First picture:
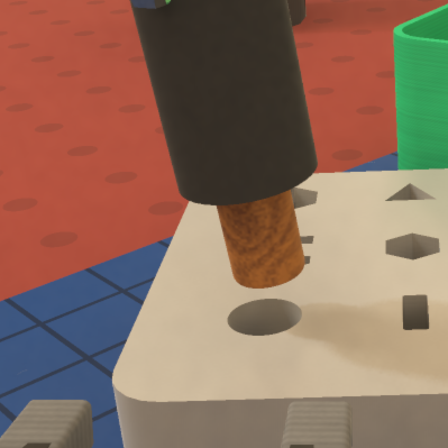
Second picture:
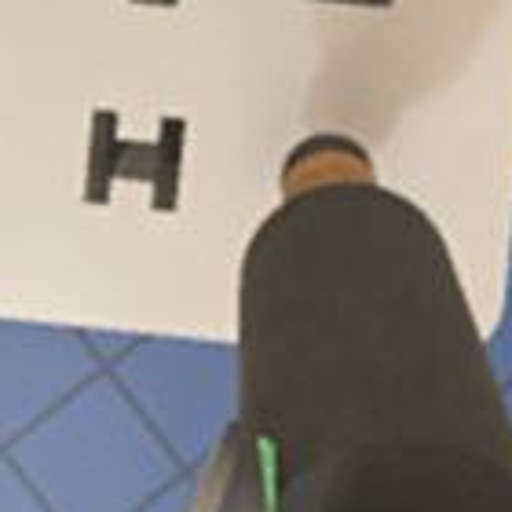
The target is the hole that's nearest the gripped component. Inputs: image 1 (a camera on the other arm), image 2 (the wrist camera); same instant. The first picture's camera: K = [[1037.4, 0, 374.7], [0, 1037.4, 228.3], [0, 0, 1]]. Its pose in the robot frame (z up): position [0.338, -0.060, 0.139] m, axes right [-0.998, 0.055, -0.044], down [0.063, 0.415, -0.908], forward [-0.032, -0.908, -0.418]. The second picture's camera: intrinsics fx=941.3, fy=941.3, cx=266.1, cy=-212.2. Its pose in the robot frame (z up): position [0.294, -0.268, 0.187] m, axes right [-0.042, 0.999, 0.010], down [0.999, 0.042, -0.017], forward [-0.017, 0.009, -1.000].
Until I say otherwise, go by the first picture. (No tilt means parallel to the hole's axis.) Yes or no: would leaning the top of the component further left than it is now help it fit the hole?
no
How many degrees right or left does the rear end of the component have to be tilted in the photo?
6° right.
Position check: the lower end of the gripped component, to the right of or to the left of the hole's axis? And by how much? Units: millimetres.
right, 2.0 mm
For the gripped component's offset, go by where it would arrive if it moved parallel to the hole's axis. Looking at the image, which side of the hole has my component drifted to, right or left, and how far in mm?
Right, 2.0 mm
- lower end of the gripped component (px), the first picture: (269, 270)
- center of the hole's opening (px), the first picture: (264, 316)
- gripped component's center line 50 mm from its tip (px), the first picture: (218, 39)
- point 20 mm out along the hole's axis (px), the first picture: (256, 231)
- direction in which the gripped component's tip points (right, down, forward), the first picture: [0.15, 0.89, 0.44]
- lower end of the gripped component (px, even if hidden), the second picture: (330, 196)
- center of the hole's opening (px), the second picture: (328, 181)
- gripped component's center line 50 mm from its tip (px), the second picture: (377, 455)
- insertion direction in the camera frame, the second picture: [-0.01, 0.02, 1.00]
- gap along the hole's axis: 10.5 mm
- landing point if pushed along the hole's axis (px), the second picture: (325, 169)
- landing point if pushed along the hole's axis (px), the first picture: (274, 314)
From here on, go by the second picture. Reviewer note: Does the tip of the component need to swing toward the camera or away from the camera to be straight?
The tip needs to swing 6° away from the camera.
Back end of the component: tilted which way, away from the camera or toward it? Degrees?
Away from the camera, 6°
